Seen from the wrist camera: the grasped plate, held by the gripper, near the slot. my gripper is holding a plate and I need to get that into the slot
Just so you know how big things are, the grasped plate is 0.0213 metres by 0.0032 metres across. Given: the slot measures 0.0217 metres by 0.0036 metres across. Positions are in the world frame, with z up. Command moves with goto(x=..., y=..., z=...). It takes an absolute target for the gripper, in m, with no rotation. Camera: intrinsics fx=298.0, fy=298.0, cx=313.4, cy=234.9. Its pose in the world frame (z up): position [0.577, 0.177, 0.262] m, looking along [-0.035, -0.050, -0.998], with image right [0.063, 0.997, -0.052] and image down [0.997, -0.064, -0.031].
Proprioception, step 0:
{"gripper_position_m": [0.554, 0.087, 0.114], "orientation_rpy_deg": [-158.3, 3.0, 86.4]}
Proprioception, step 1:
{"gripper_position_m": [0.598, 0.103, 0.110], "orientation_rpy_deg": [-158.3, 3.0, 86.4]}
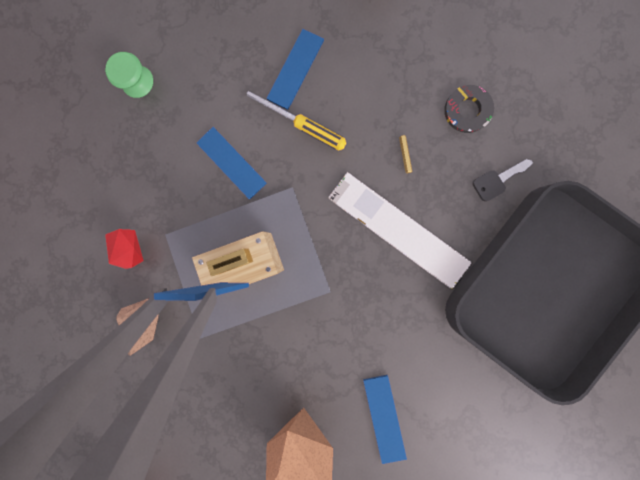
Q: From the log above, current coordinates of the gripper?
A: [0.598, 0.103, 0.110]
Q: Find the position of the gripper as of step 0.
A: [0.554, 0.087, 0.114]
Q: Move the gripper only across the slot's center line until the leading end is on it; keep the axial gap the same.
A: goto(x=0.582, y=0.097, z=0.110)
